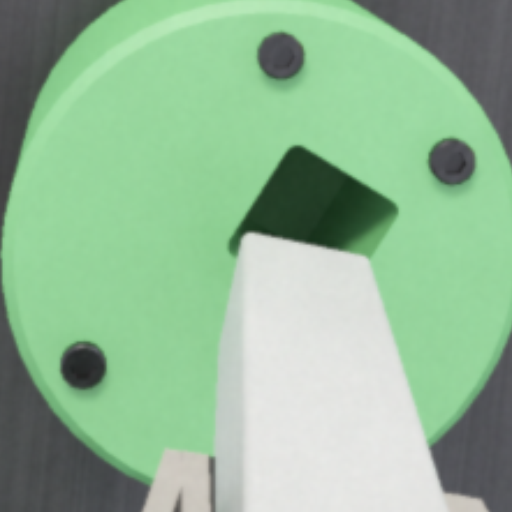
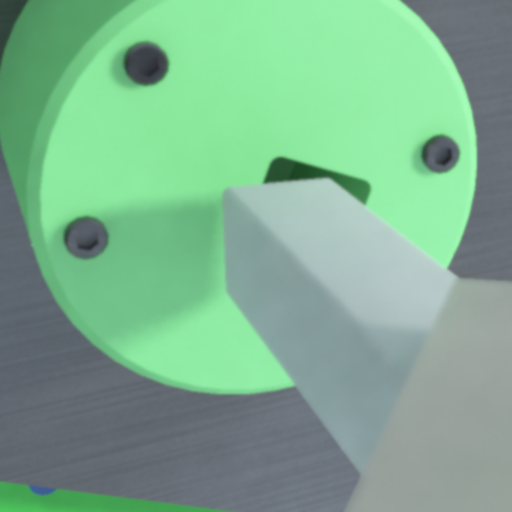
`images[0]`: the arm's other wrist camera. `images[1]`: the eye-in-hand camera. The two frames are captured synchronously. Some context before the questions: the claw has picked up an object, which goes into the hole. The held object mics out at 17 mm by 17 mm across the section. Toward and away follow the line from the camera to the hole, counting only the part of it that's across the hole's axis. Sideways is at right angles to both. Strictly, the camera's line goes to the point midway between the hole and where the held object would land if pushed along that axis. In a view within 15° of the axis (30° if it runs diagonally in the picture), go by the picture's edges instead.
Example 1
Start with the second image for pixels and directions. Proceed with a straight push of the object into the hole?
Not yet. Tilt the object's tail end 5 degrees down in the image, pivoting on its tip. Turn it 21 degrees clockwise, as seen from its tail end. Shift the object 7.6 mm right and 3.0 mm down in the image. Then guide it straight in.
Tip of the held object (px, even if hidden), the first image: (293, 304)
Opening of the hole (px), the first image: (313, 229)
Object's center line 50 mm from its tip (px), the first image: (311, 451)
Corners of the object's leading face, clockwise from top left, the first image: (249, 238), (361, 261), (337, 369), (226, 346)
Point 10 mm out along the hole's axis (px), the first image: (323, 248)
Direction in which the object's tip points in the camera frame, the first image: [0.03, -0.10, 0.99]
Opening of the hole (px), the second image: (305, 219)
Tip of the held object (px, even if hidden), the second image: (278, 235)
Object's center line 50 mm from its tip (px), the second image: (393, 352)
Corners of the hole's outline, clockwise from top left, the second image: (273, 153), (374, 182), (335, 282), (234, 258)
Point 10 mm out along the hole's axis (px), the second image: (324, 242)
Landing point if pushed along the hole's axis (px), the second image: (258, 209)
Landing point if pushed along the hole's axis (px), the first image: (283, 279)
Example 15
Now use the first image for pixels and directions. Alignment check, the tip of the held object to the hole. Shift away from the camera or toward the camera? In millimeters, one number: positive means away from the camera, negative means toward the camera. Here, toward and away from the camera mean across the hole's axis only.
-4.7
